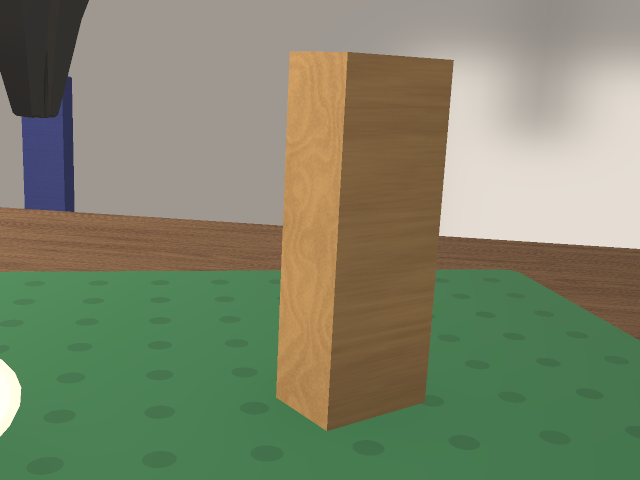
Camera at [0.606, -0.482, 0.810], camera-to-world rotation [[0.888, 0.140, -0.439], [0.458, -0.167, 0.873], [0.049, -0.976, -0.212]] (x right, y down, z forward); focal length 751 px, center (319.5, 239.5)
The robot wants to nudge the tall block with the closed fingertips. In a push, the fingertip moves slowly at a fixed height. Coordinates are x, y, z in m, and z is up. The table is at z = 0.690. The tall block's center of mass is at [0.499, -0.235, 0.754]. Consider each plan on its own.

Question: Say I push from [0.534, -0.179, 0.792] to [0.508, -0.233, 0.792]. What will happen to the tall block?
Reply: It starts to tip over.

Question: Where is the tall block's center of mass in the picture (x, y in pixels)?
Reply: [360, 236]

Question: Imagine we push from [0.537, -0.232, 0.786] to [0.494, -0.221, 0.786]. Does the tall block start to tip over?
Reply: Yes.
